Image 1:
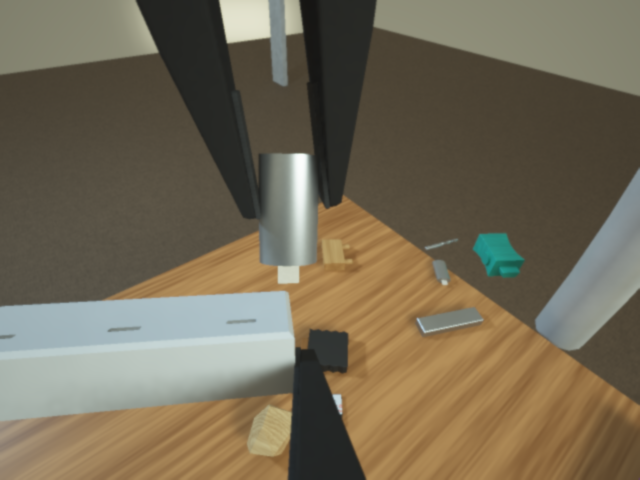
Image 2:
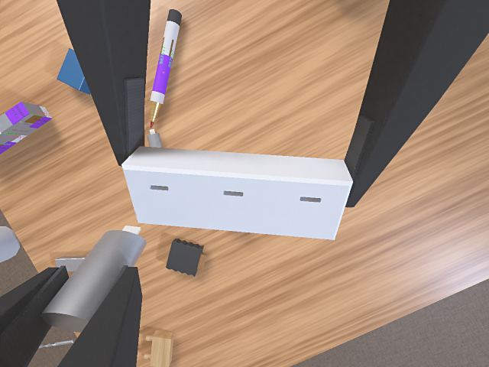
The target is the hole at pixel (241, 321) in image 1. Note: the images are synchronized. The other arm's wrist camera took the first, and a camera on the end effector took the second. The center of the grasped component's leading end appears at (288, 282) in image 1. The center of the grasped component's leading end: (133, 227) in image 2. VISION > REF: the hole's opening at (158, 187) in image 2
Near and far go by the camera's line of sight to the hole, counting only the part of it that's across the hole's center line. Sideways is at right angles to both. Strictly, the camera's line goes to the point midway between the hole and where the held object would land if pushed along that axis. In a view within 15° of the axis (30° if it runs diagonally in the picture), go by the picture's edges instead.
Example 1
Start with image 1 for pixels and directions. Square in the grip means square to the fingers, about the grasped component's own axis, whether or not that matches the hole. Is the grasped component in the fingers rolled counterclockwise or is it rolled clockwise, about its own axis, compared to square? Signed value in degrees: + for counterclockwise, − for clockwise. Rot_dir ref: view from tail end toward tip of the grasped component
1

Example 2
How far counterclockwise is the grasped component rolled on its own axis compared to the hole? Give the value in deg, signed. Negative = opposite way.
0

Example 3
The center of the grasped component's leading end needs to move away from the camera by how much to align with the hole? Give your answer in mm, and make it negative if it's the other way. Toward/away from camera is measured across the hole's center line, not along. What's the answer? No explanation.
-18.6

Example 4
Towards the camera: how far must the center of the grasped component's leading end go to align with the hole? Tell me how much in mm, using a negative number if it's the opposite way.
18.6

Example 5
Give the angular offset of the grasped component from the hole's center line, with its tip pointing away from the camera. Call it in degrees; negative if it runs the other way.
0
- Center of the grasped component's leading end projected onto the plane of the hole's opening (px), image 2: (136, 222)
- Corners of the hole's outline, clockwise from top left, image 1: (227, 320), (256, 318), (256, 322), (226, 324)
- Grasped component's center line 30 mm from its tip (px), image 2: (87, 295)
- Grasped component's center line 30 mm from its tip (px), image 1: (289, 184)
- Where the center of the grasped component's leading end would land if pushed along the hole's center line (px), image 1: (288, 290)
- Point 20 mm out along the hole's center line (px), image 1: (236, 244)

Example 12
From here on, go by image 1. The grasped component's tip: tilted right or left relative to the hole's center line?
Left

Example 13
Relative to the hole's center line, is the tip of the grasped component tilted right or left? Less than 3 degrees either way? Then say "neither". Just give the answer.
neither

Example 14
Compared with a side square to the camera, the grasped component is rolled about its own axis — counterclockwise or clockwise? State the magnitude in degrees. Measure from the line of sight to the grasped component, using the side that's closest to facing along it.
Counterclockwise, 3 degrees
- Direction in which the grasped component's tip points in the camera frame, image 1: [-0.03, 0.98, 0.22]
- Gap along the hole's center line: 2.7 mm

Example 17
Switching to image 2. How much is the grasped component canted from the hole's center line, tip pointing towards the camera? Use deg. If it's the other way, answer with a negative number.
1
